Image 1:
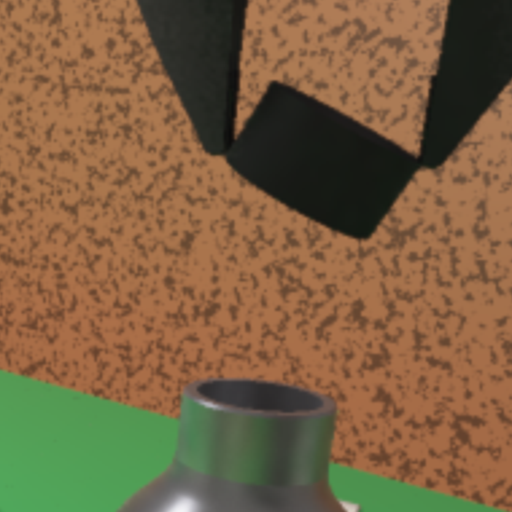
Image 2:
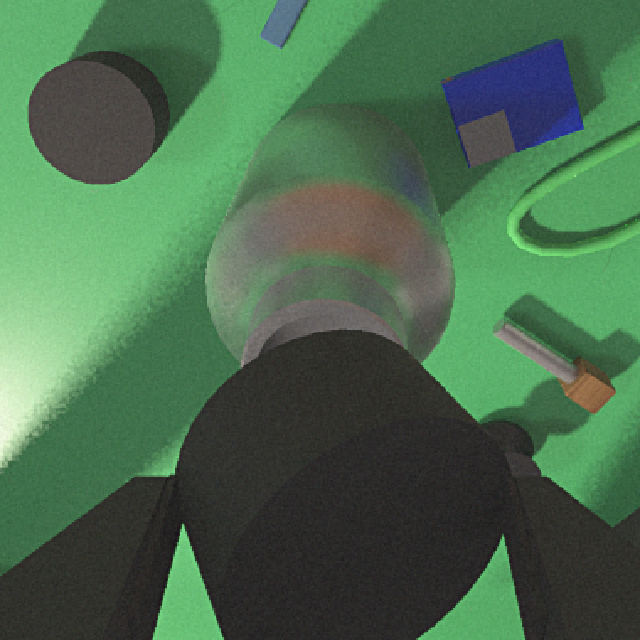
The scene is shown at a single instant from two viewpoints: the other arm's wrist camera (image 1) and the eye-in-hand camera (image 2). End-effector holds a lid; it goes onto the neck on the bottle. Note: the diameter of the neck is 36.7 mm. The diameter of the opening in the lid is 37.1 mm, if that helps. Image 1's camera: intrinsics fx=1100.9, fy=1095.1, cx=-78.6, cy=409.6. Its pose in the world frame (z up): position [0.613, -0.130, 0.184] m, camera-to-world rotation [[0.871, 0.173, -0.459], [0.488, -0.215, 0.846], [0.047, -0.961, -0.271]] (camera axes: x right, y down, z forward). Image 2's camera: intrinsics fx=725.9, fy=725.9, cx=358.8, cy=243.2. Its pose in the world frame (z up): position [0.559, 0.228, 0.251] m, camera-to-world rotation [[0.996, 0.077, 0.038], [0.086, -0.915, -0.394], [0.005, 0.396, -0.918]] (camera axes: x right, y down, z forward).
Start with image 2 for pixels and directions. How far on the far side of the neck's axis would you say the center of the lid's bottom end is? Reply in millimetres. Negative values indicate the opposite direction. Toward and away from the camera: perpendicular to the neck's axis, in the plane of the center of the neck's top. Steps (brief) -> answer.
Image 2: leading end at (312, 450), neck at (324, 375)
Image 1: leading end at (295, 197), neck at (259, 395)
Let g be the gap along the axis, d the offset away from image 2's camera, and s the offset to the right in image 2
s ≈ -1.2 mm
In image 2 it looks 10.9 mm out along the axis: 0.55 g + 0.83 d + 0.01 s = 10.9
In image 1 it looks 49.9 mm out along the axis: 0.97 g - 0.23 d - 0.04 s = 49.9
Solving: g = 47.1 mm, d = -18.1 mm
Final answer: -18.1
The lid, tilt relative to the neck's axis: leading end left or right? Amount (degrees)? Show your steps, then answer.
Leading end at (312, 450)
20 mm back along its center line: (374, 549)
If it were straight, that would be at (303, 557)
The difference has a component of 70.8 px right
At about 8.11 px/mm, that's 70.8 / 8.11 = 8.7 mm
Its tail end leans asin(8.7 / 20) = 26° that way, so its leading end points left
Final answer: Left, 26 deg
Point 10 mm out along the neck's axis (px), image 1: (264, 355)
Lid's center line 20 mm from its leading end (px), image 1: (343, 125)
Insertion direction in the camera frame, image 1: [-0.05, 0.96, 0.27]
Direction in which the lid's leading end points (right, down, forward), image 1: [-0.42, 0.79, 0.44]
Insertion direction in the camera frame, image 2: [0.00, -0.40, 0.92]
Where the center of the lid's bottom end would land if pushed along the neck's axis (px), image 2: (324, 300)
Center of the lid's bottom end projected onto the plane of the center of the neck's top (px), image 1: (270, 380)
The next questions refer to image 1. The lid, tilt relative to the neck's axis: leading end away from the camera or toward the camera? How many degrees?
Away, 5 deg
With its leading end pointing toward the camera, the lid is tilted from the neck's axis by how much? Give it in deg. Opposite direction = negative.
-5
